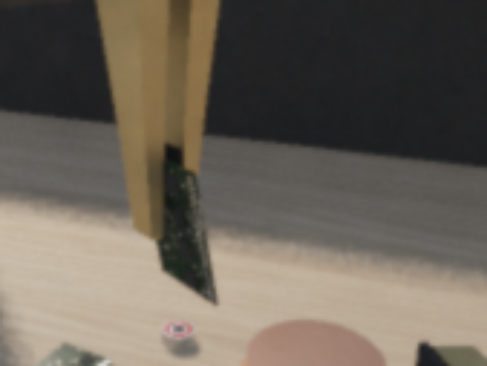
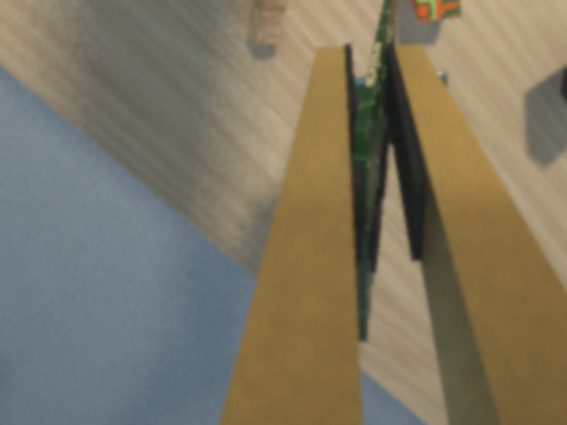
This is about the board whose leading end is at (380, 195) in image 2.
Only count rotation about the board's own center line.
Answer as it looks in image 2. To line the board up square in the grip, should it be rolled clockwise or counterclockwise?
Counterclockwise
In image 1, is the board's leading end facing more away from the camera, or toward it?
Toward
